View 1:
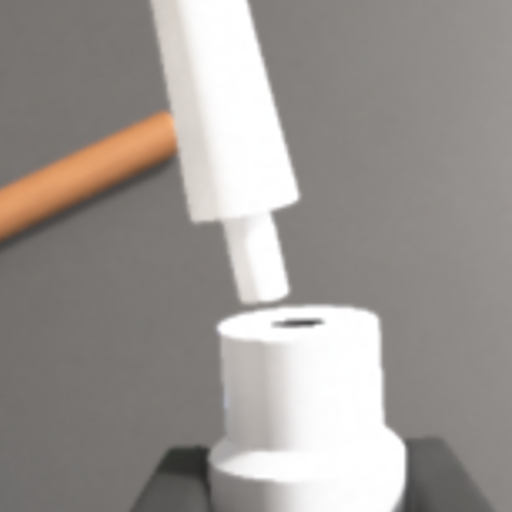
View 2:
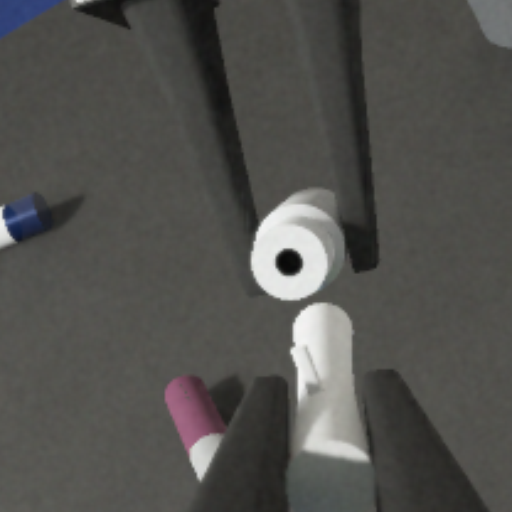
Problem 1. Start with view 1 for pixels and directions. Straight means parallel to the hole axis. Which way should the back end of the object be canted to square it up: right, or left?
It should be canted right.

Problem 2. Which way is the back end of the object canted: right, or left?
It's canted left.

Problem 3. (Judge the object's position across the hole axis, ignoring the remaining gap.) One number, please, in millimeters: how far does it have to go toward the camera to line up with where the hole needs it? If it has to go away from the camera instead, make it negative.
+9.8 mm

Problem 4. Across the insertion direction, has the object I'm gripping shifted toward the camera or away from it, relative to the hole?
It has shifted away from the camera.

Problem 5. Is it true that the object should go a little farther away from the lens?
No

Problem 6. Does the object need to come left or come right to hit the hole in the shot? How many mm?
Right, 2.5 mm

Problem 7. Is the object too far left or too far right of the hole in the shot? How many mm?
Left, 2.5 mm
